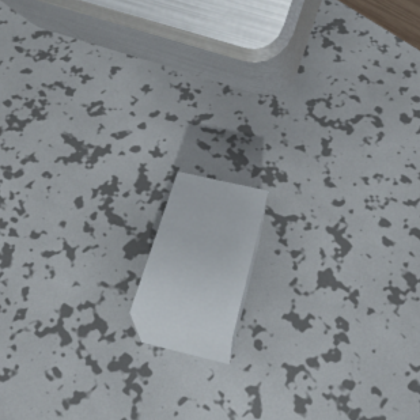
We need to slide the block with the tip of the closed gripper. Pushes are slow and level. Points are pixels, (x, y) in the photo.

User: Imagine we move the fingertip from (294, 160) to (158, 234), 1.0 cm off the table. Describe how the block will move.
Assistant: It slides, and turns counterclockwise by about 25° (seen from above).
